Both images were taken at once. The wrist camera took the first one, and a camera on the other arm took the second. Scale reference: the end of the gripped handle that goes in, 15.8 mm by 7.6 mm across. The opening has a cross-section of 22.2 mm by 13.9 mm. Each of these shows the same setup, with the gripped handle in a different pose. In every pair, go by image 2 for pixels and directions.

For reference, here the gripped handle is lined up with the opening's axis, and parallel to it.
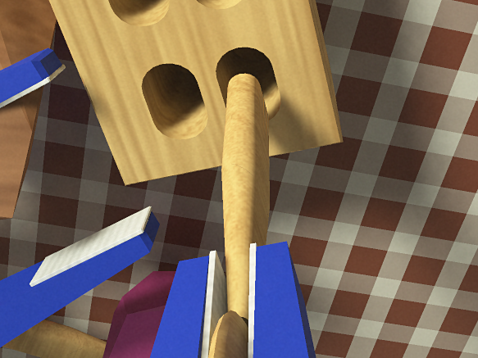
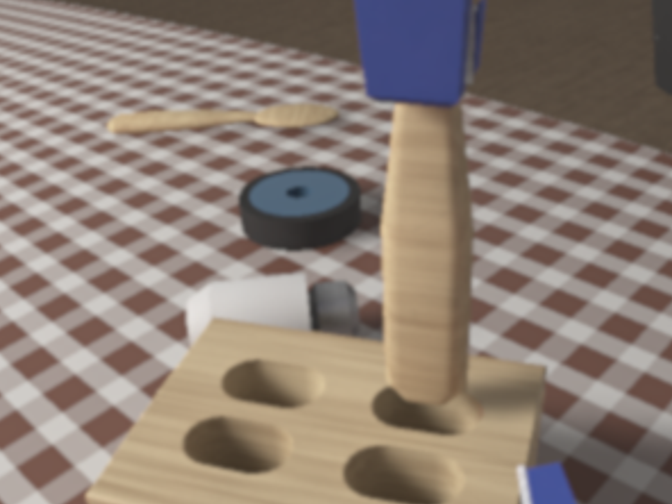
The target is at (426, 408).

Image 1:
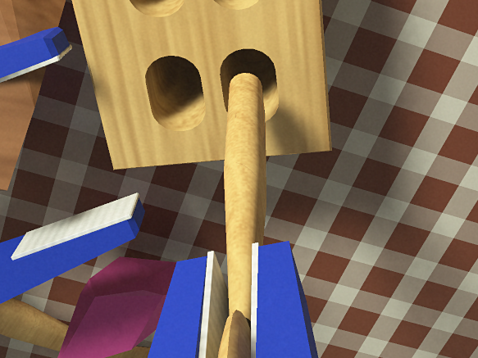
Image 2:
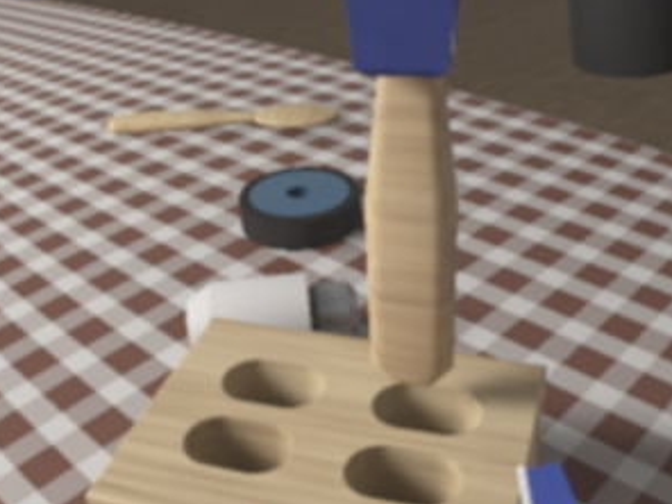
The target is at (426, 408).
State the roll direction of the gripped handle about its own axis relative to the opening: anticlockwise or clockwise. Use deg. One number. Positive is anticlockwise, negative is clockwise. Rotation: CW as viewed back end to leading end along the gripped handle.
0

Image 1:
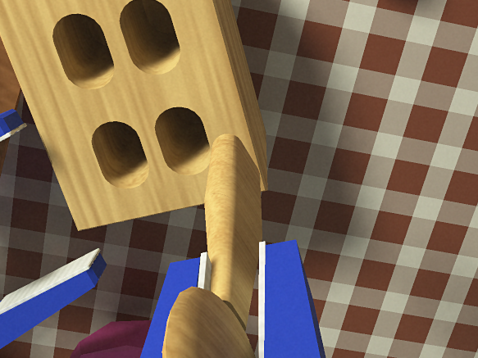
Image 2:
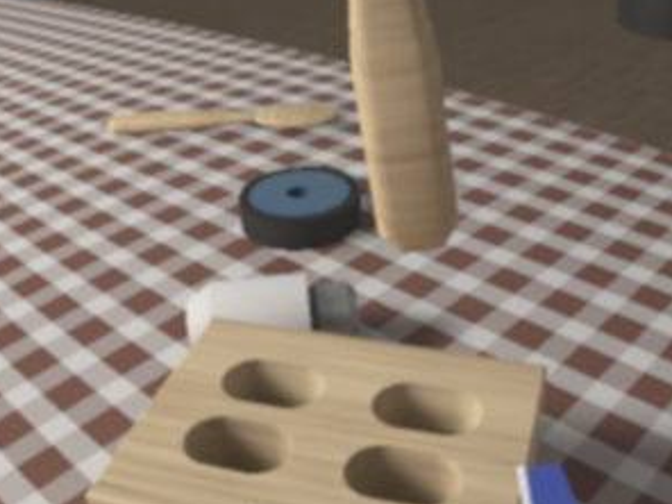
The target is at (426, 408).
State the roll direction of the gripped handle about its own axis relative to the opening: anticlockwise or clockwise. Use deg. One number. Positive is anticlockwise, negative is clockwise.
16

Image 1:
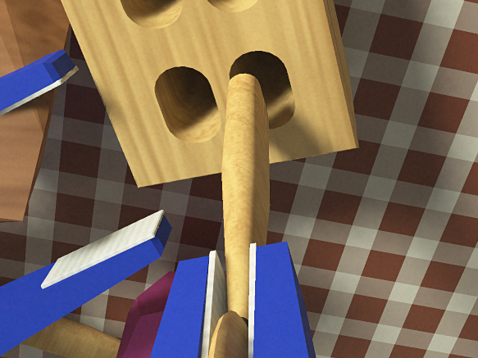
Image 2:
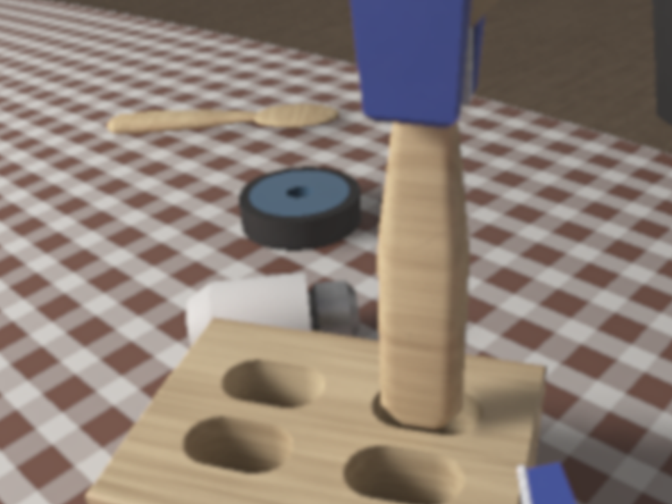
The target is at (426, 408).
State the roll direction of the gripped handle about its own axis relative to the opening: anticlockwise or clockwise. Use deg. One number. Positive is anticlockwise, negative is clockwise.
0

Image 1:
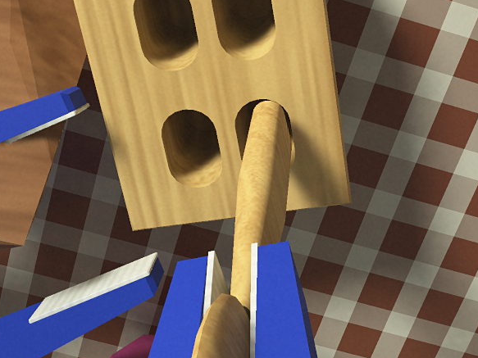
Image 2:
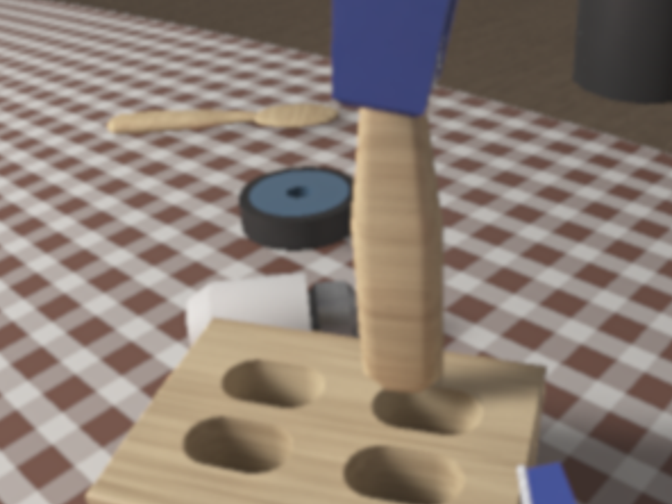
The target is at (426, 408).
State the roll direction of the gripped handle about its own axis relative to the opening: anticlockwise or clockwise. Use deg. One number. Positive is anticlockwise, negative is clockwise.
4
